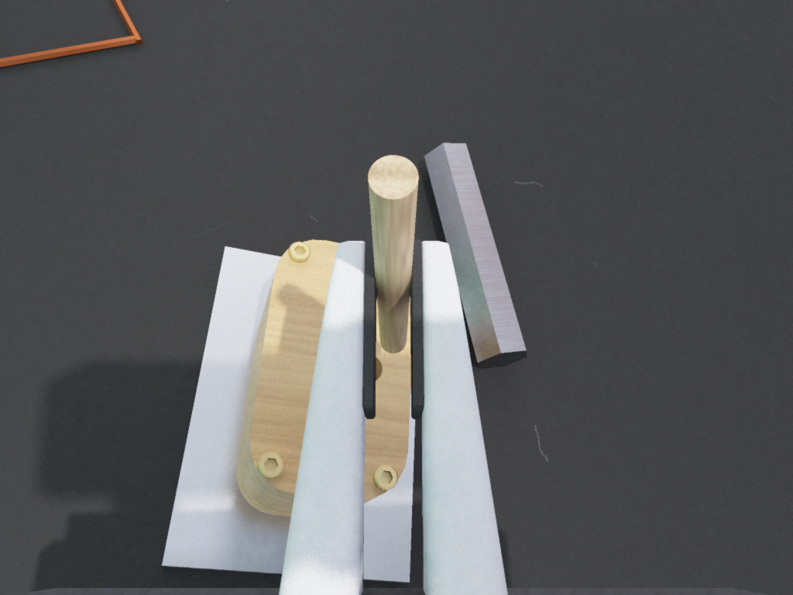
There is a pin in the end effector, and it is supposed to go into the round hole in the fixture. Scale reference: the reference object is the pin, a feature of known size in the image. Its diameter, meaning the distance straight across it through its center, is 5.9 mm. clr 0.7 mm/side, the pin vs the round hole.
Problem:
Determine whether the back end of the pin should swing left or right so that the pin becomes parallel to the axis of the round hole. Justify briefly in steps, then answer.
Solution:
Tip at [393, 340]
50 mm back along its center line: [393, 248]
If it were straight, that would be at [487, 225]
The difference has a component of 90.9 px left
At about 6.29 px/mm, that's 90.9 / 6.29 = 14.5 mm
Its back end leans asin(14.5 / 50) = 17° that way, so its tip points right
Final answer: Right
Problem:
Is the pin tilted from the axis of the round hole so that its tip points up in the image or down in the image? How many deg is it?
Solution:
Up, 6°
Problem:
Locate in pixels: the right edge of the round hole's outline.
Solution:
[382, 369]
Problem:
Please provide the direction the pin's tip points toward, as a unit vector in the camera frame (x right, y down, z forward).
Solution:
[0.00, 0.35, 0.94]
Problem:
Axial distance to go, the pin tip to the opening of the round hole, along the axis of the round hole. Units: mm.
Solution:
20.2 mm
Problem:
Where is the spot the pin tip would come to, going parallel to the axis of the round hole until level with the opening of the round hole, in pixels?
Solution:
[369, 369]
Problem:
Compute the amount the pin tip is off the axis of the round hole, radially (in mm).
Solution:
0.4 mm
